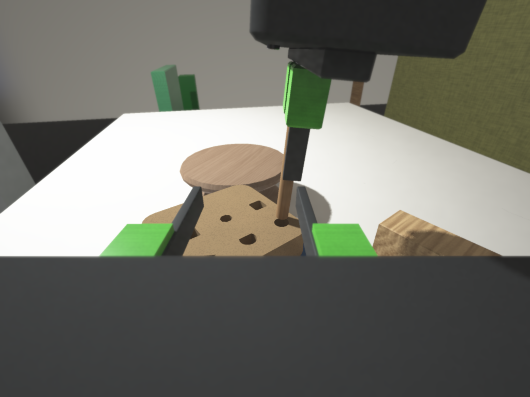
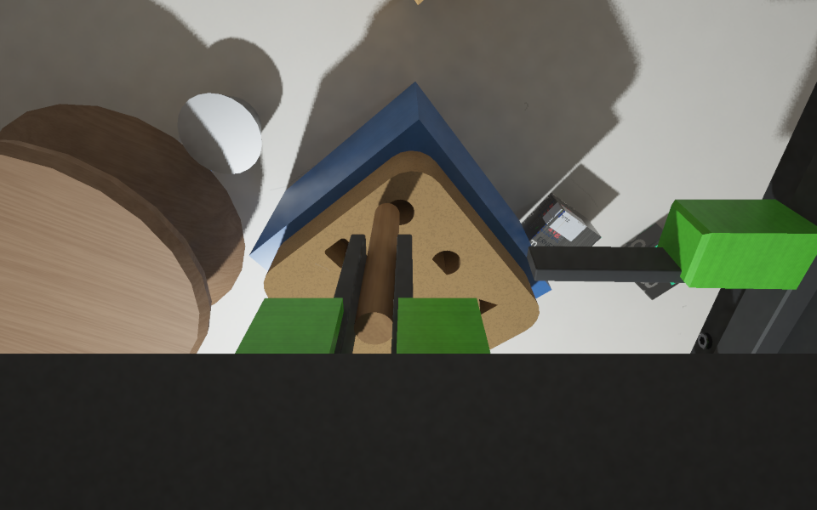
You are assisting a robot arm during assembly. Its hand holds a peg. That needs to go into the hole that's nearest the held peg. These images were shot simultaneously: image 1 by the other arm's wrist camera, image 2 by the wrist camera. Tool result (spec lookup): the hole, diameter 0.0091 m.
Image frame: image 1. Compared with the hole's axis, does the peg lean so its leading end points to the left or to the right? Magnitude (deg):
5° left

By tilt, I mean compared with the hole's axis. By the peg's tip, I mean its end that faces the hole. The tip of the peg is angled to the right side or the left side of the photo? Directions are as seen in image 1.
It is angled to the left side.

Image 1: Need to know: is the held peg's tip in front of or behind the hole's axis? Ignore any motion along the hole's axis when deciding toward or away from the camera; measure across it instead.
behind

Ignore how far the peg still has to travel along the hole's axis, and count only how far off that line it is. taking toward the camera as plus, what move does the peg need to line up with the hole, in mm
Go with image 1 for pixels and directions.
+4.0 mm
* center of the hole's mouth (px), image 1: (281, 222)
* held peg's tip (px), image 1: (281, 215)
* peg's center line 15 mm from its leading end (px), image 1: (284, 195)
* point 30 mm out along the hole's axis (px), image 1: (282, 178)
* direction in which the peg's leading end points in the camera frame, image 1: [-0.08, 0.85, 0.52]
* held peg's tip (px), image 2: (387, 214)
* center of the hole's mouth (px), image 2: (400, 212)
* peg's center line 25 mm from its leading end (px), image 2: (383, 251)
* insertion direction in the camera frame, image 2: [-0.01, -0.55, 0.84]
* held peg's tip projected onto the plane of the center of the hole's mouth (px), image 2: (387, 211)
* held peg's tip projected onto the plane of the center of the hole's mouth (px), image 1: (281, 218)
